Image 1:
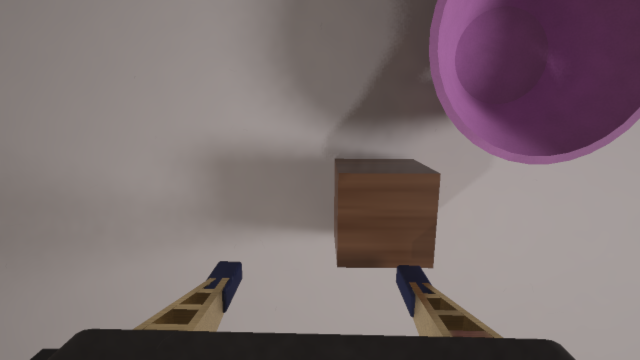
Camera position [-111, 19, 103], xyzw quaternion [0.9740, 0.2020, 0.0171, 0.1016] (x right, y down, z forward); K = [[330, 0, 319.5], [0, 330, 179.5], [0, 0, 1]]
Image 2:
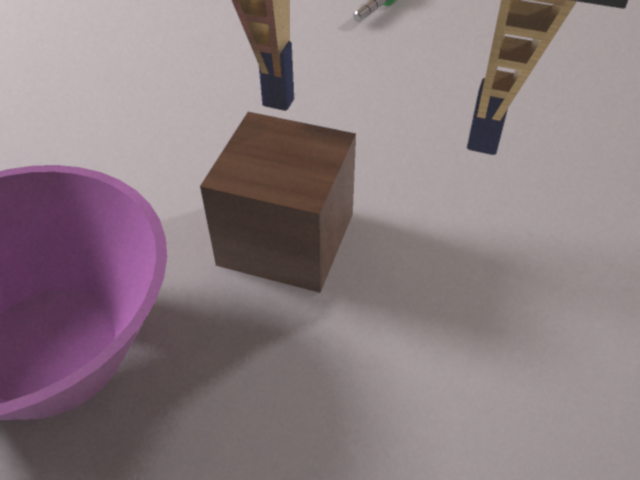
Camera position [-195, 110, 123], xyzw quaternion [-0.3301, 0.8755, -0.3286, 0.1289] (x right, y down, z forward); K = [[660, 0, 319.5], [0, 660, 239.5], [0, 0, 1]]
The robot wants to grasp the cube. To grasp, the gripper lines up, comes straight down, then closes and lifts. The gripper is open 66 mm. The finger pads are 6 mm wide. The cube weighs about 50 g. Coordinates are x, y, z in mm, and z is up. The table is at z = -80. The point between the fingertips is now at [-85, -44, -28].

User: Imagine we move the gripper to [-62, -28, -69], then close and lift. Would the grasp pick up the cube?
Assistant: Yes

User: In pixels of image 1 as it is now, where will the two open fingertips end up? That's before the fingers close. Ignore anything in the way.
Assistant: [309, 227] and [430, 229]
